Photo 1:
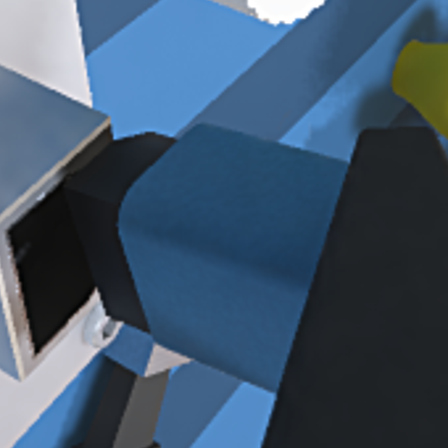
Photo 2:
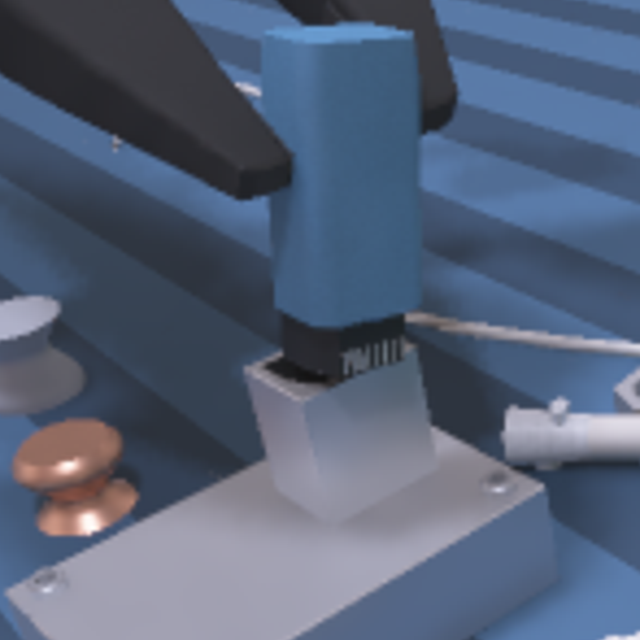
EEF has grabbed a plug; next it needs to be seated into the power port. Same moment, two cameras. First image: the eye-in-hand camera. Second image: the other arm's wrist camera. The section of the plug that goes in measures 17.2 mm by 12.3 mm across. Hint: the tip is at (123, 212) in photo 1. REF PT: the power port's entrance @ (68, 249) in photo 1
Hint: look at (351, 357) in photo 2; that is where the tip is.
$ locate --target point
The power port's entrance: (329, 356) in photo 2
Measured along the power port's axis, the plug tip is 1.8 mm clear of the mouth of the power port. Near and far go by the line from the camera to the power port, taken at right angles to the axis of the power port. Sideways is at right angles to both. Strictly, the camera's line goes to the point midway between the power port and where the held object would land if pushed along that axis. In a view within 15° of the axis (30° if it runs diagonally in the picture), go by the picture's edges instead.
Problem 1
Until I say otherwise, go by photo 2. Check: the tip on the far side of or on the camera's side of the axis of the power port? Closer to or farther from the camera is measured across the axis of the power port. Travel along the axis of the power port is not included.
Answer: Camera's side
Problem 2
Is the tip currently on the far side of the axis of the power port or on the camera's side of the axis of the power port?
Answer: Camera's side
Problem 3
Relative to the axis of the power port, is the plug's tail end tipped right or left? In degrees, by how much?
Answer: 10 deg right
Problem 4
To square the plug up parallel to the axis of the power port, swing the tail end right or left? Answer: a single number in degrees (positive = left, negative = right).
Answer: +10
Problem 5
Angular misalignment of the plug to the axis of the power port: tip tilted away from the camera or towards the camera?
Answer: Towards
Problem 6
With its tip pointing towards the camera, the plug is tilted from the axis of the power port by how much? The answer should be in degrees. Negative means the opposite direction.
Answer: +5
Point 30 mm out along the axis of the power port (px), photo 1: (308, 380)
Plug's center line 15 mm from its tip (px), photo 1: (231, 248)
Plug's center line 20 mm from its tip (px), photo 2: (346, 233)
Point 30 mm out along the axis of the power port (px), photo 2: (288, 179)
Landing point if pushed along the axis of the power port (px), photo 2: (353, 367)
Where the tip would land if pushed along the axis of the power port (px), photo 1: (111, 205)
